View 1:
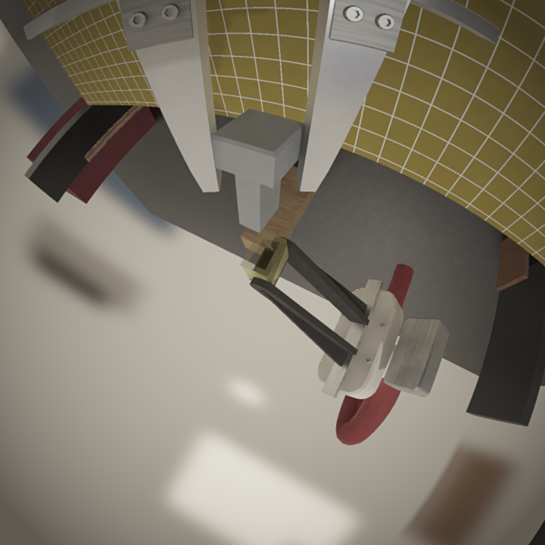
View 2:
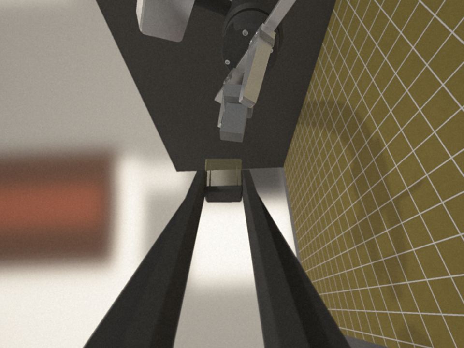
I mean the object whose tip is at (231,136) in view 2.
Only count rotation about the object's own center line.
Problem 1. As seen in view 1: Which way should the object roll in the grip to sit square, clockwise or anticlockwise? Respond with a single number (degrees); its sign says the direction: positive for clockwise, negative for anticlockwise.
-30
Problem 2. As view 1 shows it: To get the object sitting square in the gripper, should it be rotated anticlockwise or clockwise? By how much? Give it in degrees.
Anticlockwise, 30°
